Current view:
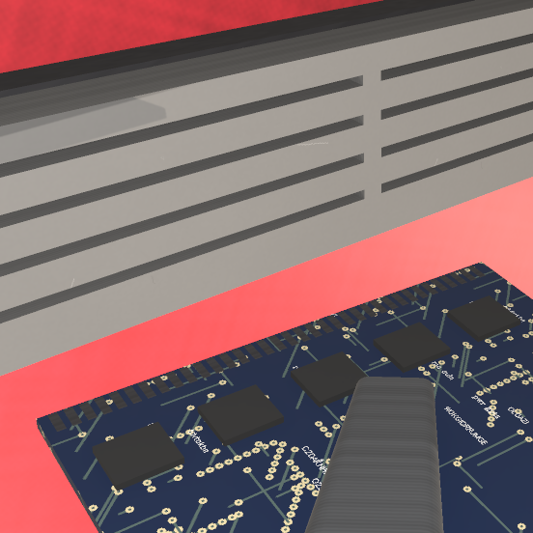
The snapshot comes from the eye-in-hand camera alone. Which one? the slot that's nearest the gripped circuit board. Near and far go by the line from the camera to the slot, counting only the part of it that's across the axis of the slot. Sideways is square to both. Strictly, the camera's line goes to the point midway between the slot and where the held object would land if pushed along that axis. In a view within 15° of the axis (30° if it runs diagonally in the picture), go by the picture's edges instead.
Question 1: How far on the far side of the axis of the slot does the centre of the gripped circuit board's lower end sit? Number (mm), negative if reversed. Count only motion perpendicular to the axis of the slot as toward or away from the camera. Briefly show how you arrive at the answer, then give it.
Leading end at (290, 332), slot at (189, 253)
Gap along the axis ≈ 30.9 mm
Pushed straight in, it lands at (189, 253)
Its miss has a component of 0.2 px toward the camera
Scale that way ≈ 4.69 px/mm
Offset = 0.2 / 4.69 = 0.0 mm
=> 0.0
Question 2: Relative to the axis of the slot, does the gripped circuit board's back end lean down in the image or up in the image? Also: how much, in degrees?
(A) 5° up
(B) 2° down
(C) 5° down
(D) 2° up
C
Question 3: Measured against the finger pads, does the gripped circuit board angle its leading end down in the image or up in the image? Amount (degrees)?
Up, 6°
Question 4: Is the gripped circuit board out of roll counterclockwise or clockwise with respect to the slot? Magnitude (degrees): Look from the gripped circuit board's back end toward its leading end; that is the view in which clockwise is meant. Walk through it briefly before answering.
Across its leading end, its midline runs from (48, 418) to (473, 267)
Matched to the slot, that would run from (49, 421) to (473, 264)
So it's rolled about 1° clockwise
=> Clockwise, 1°
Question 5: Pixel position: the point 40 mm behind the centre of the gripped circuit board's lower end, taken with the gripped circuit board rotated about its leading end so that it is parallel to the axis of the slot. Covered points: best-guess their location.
(468, 472)
